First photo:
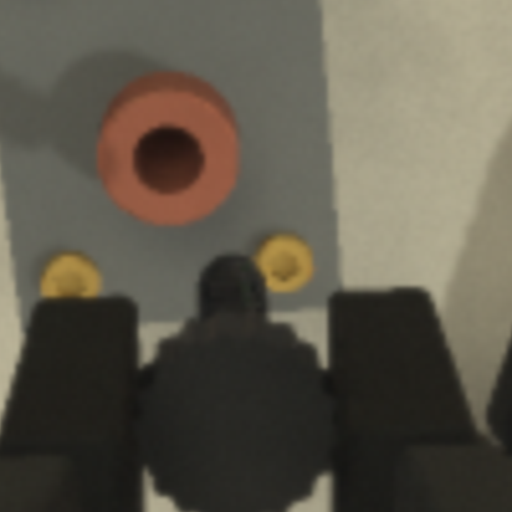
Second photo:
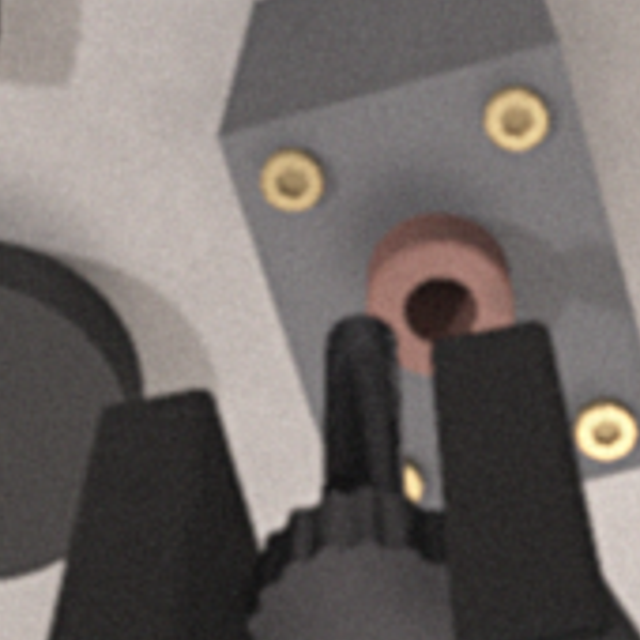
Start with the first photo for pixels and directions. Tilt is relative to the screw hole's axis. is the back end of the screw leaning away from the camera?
no
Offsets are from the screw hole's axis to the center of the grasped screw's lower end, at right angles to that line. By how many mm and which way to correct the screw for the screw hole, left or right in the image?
5.8 mm left
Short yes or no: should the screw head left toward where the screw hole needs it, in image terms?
Yes
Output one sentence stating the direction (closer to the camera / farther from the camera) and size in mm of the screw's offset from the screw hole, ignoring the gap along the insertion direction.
The screw is 5.8 mm farther from the camera.
